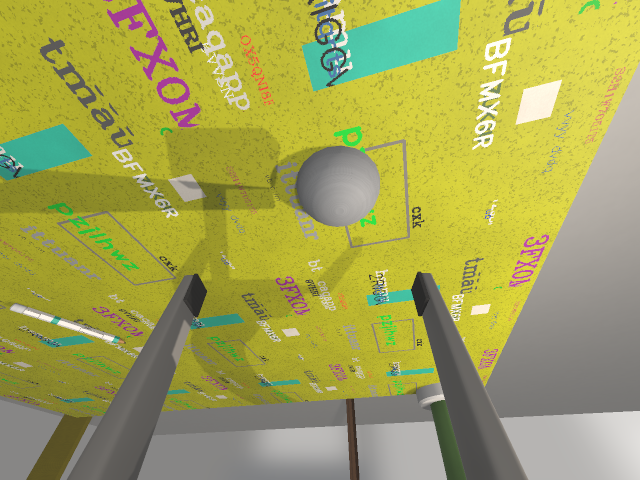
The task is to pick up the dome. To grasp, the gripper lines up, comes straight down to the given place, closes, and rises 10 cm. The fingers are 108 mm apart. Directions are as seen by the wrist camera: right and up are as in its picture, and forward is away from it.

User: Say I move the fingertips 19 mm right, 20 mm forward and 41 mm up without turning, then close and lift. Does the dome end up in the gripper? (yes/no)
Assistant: no
